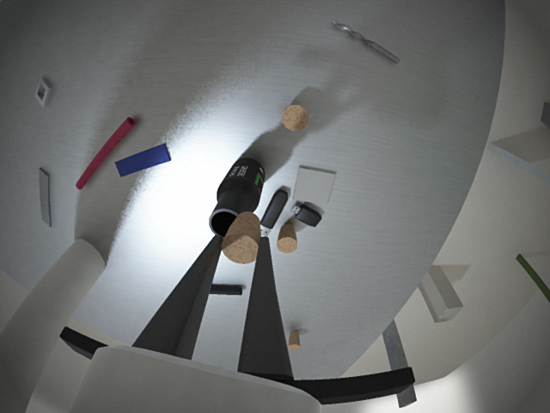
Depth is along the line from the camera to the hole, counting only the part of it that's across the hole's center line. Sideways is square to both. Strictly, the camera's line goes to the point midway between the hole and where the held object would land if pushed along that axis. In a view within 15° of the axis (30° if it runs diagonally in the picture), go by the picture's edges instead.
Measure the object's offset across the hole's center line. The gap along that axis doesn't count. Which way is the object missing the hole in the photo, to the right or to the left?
It's missing it to the right.

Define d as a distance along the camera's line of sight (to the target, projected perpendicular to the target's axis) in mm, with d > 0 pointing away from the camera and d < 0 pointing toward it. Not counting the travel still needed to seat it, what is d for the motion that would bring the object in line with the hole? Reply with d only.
7.6
